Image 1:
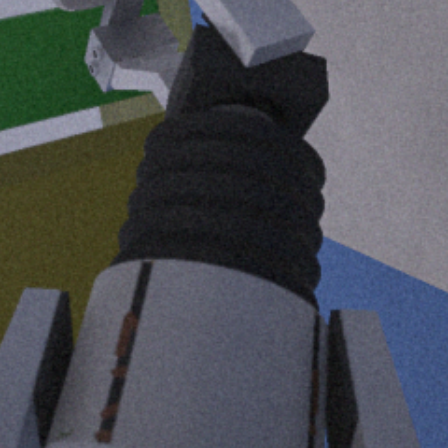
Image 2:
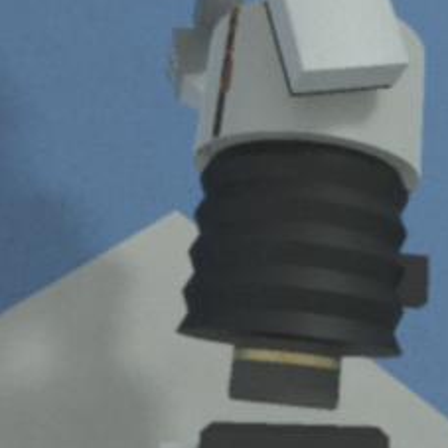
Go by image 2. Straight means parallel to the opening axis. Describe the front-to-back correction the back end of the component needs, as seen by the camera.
Leaning away from the camera

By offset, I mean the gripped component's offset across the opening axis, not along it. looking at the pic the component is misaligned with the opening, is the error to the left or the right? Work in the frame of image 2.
to the left

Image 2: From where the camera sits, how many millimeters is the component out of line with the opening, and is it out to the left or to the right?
2.2 mm, to the left

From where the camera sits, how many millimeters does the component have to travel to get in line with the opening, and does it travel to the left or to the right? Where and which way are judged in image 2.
2.2 mm, to the right

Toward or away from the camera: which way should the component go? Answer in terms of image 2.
Away from the camera

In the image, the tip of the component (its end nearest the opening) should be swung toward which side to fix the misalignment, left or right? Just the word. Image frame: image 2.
right

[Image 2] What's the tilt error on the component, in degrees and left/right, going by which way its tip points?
4° left
